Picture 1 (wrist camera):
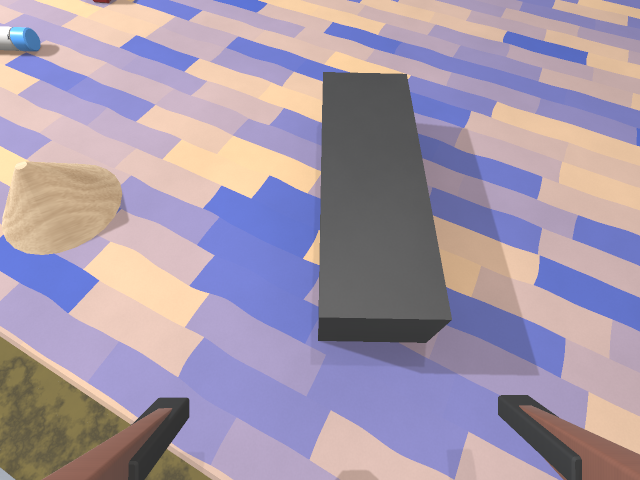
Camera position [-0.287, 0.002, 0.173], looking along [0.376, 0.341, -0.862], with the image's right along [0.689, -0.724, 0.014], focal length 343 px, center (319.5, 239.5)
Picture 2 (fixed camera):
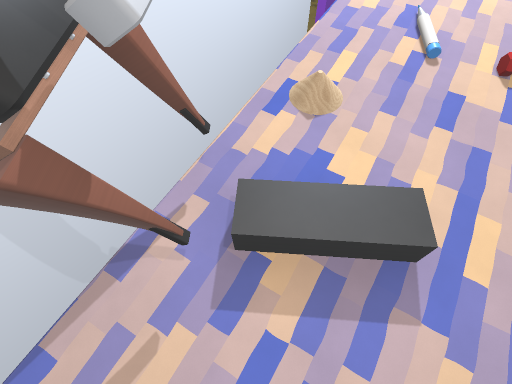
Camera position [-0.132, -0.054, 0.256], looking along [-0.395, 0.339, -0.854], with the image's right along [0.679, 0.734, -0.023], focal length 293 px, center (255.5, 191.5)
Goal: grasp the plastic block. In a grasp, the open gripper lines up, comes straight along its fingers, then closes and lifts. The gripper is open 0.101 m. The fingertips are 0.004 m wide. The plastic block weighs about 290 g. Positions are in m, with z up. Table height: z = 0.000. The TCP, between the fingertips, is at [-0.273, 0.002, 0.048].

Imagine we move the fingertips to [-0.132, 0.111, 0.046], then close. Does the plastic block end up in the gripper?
No.

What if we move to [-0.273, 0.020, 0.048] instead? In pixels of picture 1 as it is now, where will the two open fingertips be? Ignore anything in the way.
[159, 366] and [450, 364]

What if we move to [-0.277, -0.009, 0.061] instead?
[184, 442] and [544, 439]

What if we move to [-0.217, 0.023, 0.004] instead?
[281, 296] and [474, 296]

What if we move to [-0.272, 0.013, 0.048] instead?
[171, 380] and [468, 379]

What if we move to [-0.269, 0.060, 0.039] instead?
[120, 293] and [366, 292]
